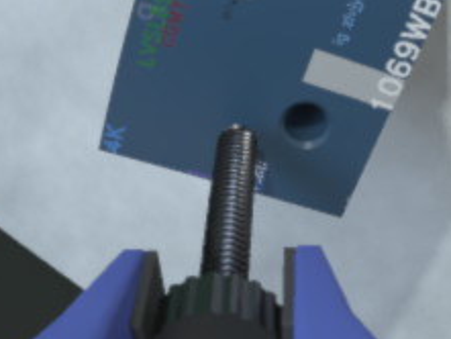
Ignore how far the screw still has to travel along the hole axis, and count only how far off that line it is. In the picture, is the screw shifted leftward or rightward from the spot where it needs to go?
It's shifted leftward.
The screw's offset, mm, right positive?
-16 mm
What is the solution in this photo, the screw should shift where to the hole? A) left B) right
B
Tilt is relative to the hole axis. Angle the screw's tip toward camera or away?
away
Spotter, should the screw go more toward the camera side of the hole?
Yes
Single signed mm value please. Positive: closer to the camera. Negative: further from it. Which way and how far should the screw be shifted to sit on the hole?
3
